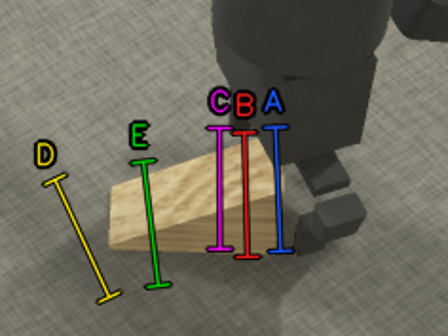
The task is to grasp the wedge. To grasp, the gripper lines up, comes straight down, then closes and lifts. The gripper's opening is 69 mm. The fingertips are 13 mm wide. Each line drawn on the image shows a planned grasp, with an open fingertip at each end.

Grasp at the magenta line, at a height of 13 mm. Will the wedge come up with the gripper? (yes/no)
yes
